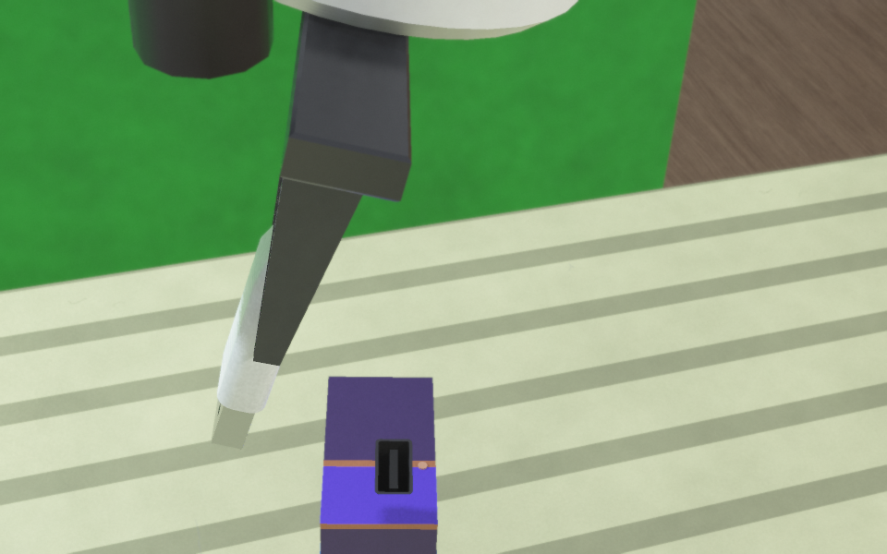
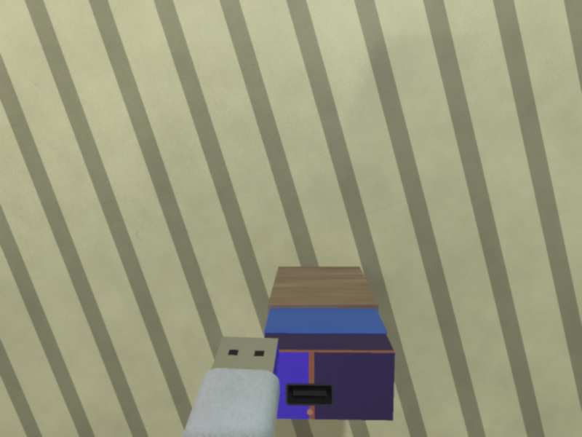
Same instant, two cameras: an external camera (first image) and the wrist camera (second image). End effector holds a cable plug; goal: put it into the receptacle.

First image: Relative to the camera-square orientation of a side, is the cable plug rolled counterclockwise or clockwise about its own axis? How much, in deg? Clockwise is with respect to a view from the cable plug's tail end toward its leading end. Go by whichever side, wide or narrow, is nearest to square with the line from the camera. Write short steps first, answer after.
Across its leading end, its midline runs from (214, 416) to (245, 422)
Square to the camera, that would run from (215, 414) to (245, 424)
So it's rolled about 8° counterclockwise
Answer: counterclockwise, 8°
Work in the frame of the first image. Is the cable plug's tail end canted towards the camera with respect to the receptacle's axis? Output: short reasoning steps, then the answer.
Leading end at (230, 419)
10 mm back along its center line: (242, 384)
If it were straight, that would be at (226, 381)
The difference has a component of 2.2 px towards the camera
At about 3.73 px/mm, that's 2.2 / 3.73 = 0.6 mm
Its tail end leans asin(0.6 / 10) = 3° that way, so its leading end points away from the camera
Answer: yes
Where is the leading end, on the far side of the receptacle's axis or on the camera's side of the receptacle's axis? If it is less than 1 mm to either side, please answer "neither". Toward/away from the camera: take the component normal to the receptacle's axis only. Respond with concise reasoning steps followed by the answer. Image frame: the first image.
The first image: leading end at (230, 419), receptacle at (393, 466)
The second image: leading end at (251, 345), receptacle at (309, 394)
Let g be the gap along the axis, d the offset away from the first image's camera, and s the offset to the right in the first image
s ≈ -32.5 mm
In the first image it looks 8.2 mm out along the axis: 0.68 g + 0.73 d + 0.06 s = 8.2
In the second image it looks -14.4 mm across the axis (right is positive): 1.0 d + 0.07 s = -14.4
Solving: g = 27.9 mm, d = -12.1 mm
Answer: camera's side
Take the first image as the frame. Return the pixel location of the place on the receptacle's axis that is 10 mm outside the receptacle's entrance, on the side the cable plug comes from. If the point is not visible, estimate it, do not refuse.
(394, 433)
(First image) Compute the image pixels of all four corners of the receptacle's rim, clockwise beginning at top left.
(378, 441), (409, 441), (409, 492), (377, 492)
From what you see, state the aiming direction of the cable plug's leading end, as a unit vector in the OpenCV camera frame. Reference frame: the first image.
[-0.32, 0.72, 0.62]
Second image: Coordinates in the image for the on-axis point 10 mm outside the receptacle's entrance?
(309, 414)
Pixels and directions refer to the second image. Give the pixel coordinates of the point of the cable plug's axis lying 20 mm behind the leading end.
(233, 418)
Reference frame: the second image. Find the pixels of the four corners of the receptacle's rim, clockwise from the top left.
(287, 385), (331, 385), (331, 404), (287, 403)
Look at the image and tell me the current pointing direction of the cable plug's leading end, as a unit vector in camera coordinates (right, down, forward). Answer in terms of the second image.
[0.08, -0.42, 0.90]
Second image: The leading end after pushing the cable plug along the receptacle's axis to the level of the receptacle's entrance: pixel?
(264, 303)
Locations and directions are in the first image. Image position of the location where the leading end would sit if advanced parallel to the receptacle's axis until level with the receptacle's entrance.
(238, 517)
